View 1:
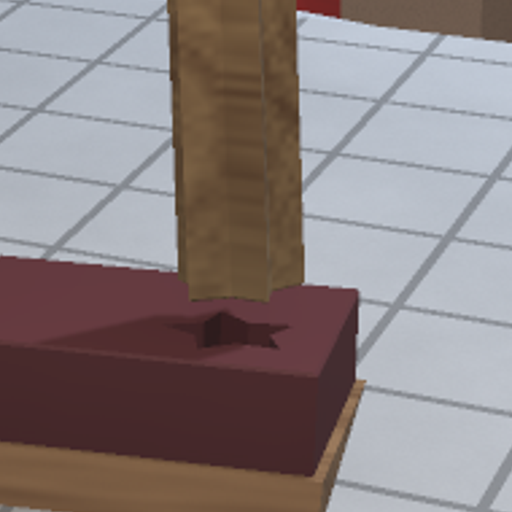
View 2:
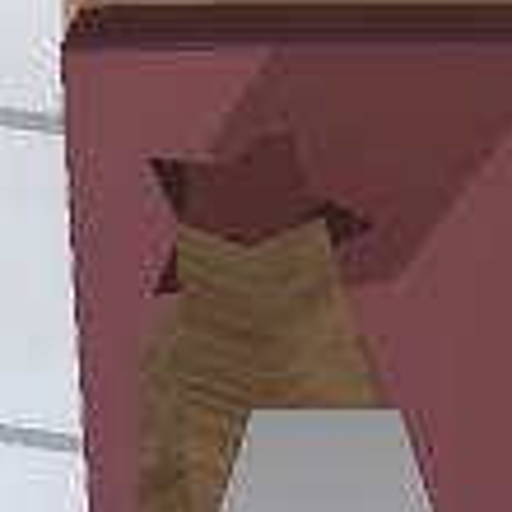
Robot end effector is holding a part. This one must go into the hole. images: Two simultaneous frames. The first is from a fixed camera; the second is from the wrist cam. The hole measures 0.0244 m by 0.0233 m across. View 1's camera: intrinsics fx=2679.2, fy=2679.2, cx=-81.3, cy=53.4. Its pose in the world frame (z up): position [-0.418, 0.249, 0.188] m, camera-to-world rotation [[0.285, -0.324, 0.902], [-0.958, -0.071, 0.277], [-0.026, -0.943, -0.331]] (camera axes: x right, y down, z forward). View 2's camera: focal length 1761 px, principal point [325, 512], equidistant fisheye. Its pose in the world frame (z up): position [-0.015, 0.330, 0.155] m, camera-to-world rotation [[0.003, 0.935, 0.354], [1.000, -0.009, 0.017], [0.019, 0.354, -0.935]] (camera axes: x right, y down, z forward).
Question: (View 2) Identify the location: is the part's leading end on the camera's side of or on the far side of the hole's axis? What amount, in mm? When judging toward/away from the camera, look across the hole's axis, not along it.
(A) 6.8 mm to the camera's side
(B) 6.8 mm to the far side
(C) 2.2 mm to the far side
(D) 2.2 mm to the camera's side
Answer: B

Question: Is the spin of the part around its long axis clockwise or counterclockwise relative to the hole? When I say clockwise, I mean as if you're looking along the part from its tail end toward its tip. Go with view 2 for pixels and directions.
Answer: clockwise

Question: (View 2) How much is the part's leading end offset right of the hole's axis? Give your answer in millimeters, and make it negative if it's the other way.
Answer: 0.6

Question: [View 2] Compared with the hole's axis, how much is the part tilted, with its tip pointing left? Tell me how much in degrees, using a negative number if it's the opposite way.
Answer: 4.3

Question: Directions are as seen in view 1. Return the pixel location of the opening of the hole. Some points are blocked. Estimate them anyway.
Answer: [230, 331]

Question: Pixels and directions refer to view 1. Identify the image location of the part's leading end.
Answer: [237, 288]

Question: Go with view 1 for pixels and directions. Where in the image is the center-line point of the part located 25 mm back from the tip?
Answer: [233, 156]

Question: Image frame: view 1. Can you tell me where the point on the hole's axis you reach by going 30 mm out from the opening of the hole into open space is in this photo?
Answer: [237, 171]

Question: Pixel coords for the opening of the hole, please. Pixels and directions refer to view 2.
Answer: [250, 226]

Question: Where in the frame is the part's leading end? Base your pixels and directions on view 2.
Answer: [251, 310]

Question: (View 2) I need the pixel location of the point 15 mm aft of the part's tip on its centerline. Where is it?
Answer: [260, 371]

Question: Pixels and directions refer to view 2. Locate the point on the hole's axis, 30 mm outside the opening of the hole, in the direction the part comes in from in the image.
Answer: [243, 342]

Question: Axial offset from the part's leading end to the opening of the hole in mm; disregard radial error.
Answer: 6.2 mm

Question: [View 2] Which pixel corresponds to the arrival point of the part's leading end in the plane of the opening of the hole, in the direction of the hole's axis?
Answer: [252, 287]

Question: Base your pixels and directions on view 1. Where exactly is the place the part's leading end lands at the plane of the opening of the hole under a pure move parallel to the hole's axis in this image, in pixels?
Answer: [236, 321]

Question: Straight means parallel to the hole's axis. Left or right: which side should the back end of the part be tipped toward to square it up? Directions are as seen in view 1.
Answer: Right

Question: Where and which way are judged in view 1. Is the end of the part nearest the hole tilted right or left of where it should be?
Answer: right
